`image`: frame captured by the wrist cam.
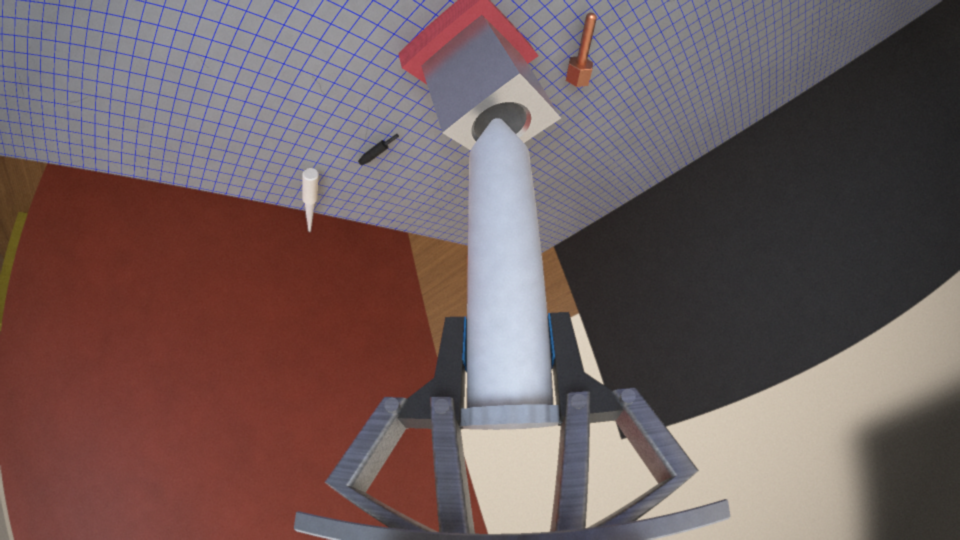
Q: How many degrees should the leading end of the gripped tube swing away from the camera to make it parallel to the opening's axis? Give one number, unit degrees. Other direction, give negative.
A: -11
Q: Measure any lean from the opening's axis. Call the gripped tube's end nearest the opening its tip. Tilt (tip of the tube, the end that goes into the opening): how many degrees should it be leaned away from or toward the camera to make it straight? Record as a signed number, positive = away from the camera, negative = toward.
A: -11°
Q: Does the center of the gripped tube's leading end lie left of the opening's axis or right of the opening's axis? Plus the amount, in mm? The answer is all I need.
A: left, 1.7 mm
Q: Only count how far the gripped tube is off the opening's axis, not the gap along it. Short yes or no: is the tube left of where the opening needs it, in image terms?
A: Yes
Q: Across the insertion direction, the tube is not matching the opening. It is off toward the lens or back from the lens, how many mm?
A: Toward the lens, 7.0 mm.
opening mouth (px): (501, 125)
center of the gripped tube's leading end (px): (497, 123)
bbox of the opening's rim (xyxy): [475, 104, 527, 144]
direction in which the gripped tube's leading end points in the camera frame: [-0.01, -0.88, 0.47]
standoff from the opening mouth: 3.7 mm
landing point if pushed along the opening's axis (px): (495, 118)
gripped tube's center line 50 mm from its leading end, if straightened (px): (530, 201)
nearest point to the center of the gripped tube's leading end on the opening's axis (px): (504, 130)
